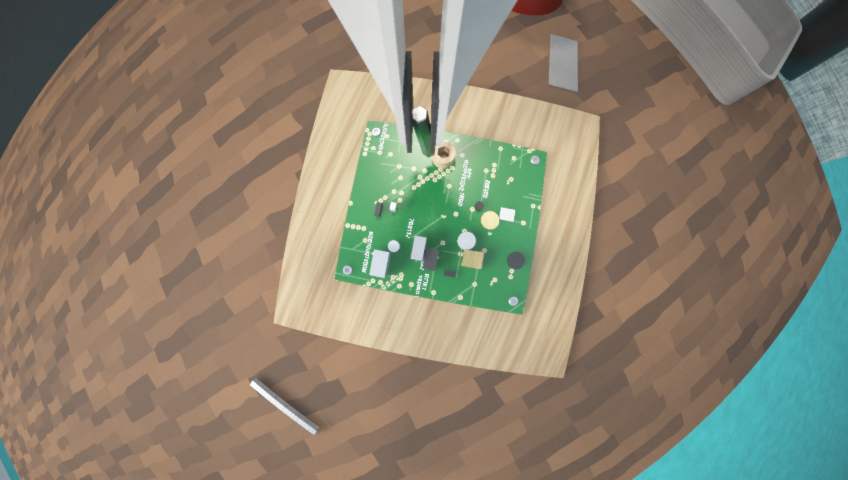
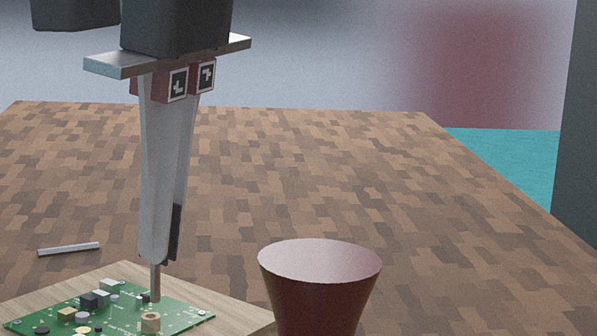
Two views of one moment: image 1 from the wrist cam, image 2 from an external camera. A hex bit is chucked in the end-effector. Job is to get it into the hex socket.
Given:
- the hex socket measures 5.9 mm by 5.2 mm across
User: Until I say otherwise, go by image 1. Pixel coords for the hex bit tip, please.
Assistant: (429, 151)

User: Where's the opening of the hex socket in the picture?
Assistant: (443, 152)

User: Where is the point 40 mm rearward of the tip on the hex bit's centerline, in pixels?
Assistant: (418, 114)

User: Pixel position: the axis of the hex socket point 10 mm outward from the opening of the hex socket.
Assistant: (444, 144)

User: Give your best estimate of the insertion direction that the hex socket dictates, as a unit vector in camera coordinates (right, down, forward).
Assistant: [0.04, 0.07, 1.00]

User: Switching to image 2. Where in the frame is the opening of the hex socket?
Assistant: (150, 315)

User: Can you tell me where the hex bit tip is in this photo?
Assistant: (155, 301)

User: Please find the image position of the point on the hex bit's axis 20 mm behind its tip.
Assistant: (155, 265)

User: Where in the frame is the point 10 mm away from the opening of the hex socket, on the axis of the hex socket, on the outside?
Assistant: (151, 298)

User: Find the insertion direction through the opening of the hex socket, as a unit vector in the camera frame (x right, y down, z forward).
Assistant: [-0.05, 0.97, 0.25]

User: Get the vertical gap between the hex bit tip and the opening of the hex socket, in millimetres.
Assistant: 5 mm

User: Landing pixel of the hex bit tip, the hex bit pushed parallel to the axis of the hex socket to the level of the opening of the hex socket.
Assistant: (155, 311)

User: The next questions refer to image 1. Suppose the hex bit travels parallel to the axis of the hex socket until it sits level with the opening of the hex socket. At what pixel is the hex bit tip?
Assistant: (429, 155)

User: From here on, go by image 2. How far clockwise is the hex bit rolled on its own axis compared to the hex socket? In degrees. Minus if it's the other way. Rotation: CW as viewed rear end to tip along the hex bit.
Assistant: -3

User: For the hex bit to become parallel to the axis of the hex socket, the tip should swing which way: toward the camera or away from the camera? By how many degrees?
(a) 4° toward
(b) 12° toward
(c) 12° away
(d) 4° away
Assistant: d

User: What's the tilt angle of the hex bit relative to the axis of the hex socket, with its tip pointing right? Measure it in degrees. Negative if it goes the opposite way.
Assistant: 0

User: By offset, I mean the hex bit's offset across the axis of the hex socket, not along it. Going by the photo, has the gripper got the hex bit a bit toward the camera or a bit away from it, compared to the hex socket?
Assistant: A bit away from the camera, 6 mm.

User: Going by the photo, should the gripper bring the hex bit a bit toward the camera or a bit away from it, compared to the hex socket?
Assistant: A bit toward the camera, 6 mm.

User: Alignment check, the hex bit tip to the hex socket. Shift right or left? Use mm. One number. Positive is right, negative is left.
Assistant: -2

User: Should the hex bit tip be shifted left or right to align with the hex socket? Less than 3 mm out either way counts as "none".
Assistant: none
